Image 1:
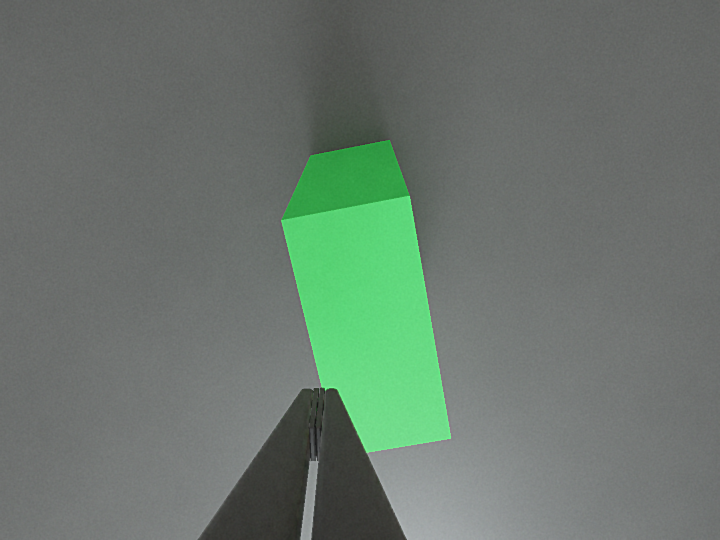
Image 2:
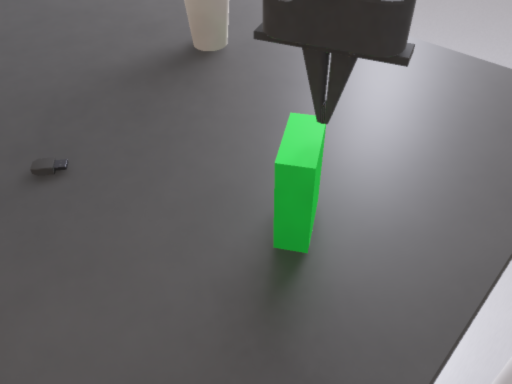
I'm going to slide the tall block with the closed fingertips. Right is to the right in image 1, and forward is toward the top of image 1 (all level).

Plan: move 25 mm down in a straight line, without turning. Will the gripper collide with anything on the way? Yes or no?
Yes
